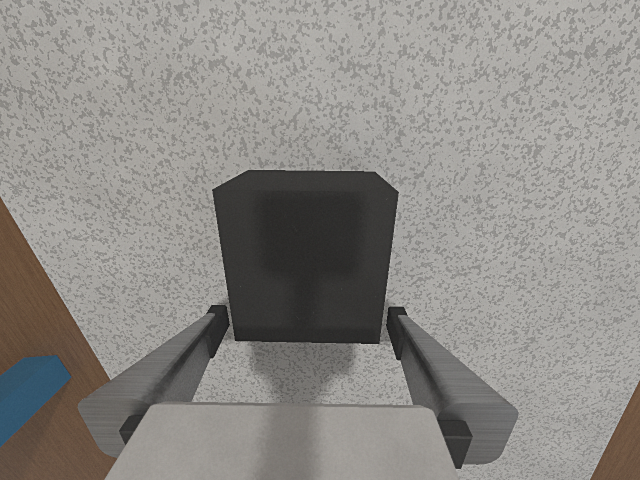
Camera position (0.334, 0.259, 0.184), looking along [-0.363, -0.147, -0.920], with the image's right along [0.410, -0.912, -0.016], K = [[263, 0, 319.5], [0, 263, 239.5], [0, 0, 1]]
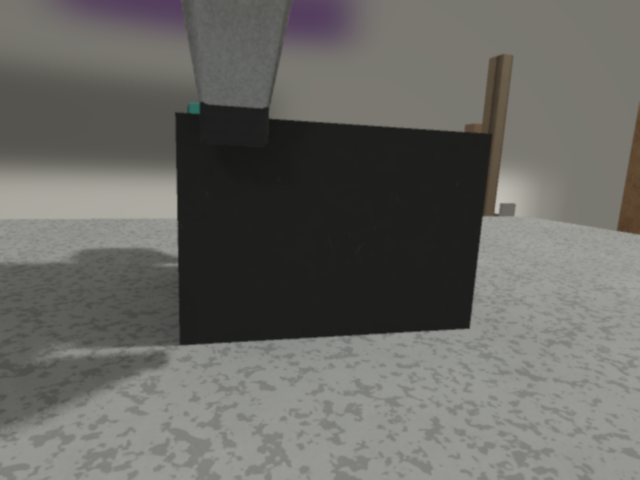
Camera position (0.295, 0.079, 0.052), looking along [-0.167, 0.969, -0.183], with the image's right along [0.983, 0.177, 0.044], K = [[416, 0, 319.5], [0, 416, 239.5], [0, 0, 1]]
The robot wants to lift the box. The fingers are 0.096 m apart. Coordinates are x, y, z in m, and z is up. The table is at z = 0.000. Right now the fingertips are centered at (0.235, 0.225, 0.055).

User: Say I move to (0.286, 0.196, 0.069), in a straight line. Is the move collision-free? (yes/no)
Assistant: no

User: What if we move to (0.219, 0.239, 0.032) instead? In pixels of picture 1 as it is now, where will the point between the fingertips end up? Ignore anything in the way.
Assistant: (282, 303)

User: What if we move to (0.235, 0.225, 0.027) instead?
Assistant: (309, 289)

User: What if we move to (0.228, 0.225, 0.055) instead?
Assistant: (302, 324)

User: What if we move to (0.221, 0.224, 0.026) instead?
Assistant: (303, 303)

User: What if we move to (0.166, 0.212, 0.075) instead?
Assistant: (281, 422)

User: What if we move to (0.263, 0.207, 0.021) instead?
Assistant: (349, 262)

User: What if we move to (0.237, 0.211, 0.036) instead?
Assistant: (329, 300)

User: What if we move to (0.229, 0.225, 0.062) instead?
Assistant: (302, 330)
